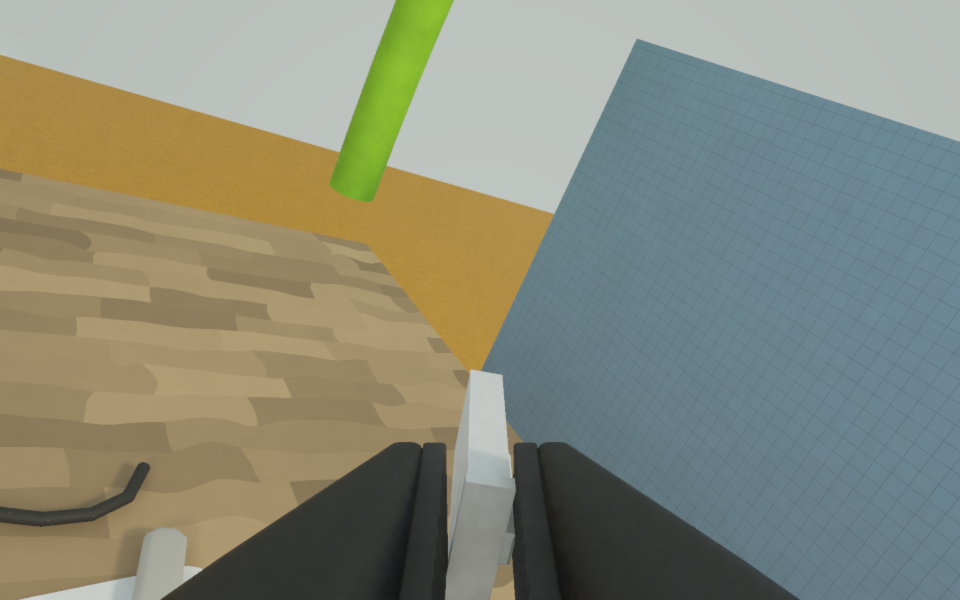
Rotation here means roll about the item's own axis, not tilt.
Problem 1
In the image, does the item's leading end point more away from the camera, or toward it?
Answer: away

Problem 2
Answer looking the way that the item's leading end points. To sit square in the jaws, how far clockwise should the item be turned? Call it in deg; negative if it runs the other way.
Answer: -11

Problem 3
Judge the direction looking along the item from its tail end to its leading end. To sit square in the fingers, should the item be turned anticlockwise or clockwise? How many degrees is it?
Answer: 11° anticlockwise
